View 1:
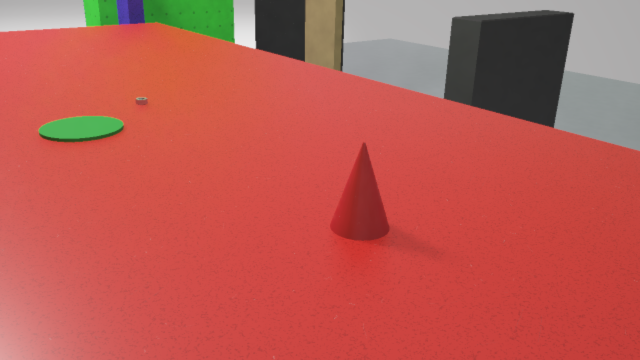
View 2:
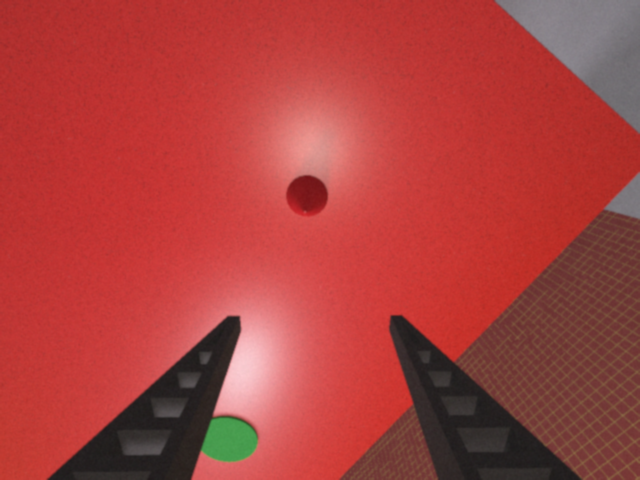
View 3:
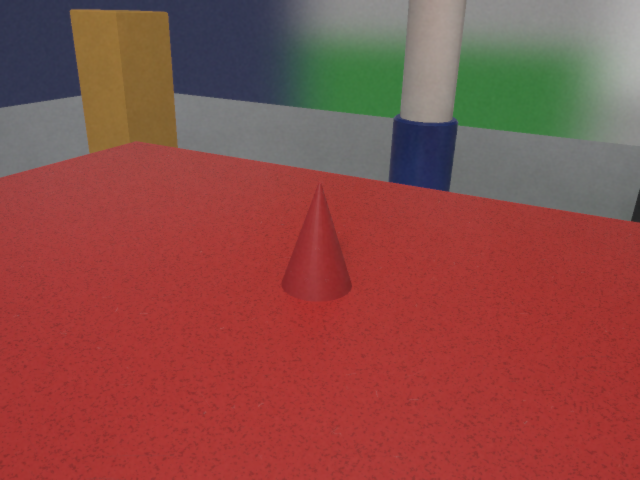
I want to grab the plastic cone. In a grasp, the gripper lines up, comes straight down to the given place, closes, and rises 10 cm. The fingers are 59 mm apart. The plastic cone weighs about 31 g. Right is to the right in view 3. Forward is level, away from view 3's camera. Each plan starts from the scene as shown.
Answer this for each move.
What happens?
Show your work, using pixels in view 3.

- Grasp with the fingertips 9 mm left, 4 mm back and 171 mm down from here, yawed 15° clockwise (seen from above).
Open fingertips: [270, 227] and [372, 234]
Their height above the table: 40 mm
Way in: clear.
The fingers overlap it by 6 mm from their tips.
They only catch its edge, so the first finger pushes it aside.
Answer: A finger catches its edge, and pushes it aside.

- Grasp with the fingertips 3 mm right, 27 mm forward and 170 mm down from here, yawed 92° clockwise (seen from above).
Open fingertips: [334, 196] and [345, 228]
Their height above the table: 41 mm
Way in: clear.
Between the pads: nothing. They close 3 mm to the side of it.
Answer: The fingers miss it, and close on air.

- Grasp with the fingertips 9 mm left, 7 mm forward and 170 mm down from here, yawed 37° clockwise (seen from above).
Open fingertips: [278, 211] and [364, 232]
Their height above the table: 41 mm
Way in: clear.
The fingers overlap it by 24 mm from their tips.
Width at the pads: 16 mm
Once gripped, the pads press on it about 20° from head-on.
Weight: about 31 g
Center of mass: [317, 259], 1 mm horizontally from the middle of where it's gripped
The pads can hold that.
Answer: It's held firmly, and lifts cleanly.

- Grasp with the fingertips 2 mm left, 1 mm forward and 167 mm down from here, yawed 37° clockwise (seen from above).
Open fingertips: [289, 210] and [378, 231]
Their height above the table: 44 mm
Way in: clear.
The fingers overlap it by 21 mm from their tips.
Width at the pads: 14 mm
Once gripped, the pads press on it about 20° from head-on.
Weight: about 31 g
Center of mass: [317, 259], 0 mm horizontally from the middle of where it's gripped
The pads can hold that.
Answer: It's held firmly, and lifts cleanly.

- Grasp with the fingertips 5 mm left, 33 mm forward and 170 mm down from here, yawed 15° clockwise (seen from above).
Open fingertips: [280, 204] and [372, 210]
Their height above the table: 41 mm
Way in: clear.
Between the pads: nothing. They close 15 mm to the side of it.
Answer: The fingers miss it, and close on air.
